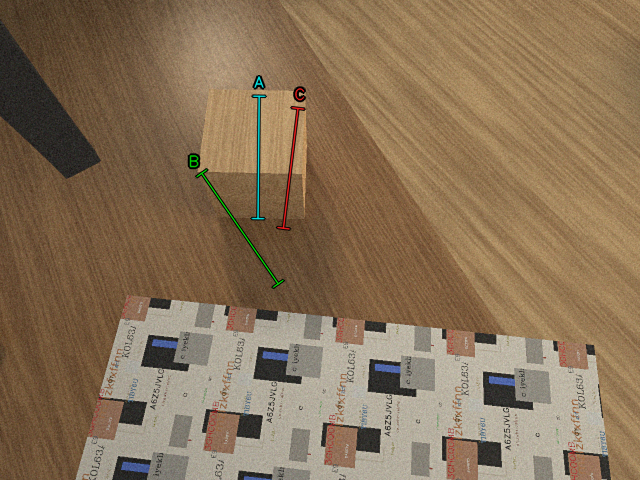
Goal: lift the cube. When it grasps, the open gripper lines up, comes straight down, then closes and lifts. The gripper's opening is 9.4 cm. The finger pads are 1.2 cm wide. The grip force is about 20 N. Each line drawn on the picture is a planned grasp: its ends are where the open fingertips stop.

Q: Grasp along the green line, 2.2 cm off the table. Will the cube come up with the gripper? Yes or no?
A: No

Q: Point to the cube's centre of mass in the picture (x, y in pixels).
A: (259, 157)
